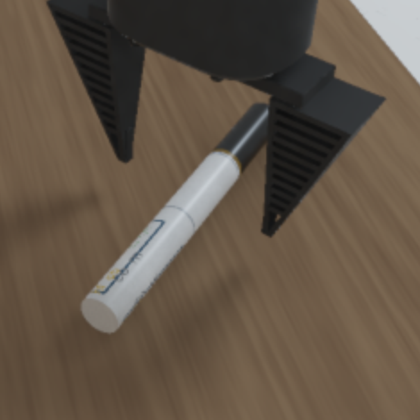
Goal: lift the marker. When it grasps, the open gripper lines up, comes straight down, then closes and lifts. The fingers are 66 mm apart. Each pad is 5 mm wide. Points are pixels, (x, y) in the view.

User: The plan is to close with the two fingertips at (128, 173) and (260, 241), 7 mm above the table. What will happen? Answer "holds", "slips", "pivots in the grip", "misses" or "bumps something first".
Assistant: holds
